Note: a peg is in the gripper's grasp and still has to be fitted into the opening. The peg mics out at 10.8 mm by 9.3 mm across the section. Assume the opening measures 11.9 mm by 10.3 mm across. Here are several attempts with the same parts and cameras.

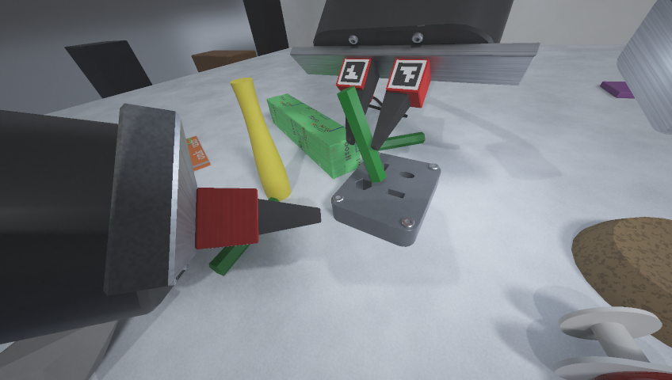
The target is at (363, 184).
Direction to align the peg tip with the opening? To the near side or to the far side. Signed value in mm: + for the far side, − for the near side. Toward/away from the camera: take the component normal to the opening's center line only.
+4.2
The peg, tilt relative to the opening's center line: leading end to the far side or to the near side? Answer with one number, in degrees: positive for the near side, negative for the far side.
+6
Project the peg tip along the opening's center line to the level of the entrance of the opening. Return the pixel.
(377, 188)

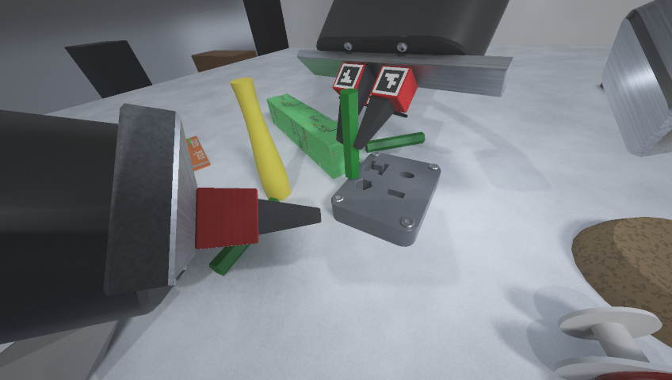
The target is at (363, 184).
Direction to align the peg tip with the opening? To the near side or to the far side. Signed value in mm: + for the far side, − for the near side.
-7.1
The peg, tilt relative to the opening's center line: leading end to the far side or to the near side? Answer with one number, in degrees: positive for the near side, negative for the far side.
0
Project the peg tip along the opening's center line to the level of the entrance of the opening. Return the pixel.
(352, 178)

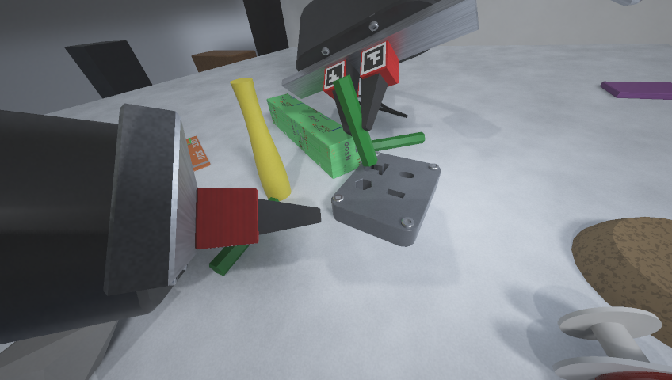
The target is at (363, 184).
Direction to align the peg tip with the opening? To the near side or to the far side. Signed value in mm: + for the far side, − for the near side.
-10.4
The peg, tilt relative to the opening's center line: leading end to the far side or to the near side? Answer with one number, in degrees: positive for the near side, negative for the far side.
+8
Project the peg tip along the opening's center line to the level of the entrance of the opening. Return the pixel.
(370, 174)

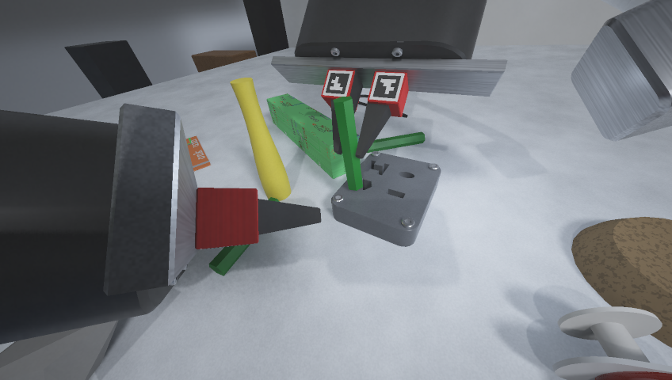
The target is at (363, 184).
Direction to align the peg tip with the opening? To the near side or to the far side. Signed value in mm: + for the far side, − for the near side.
+4.1
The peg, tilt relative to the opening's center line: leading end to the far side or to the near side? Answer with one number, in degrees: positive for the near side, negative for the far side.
+3
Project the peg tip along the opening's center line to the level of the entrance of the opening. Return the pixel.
(355, 188)
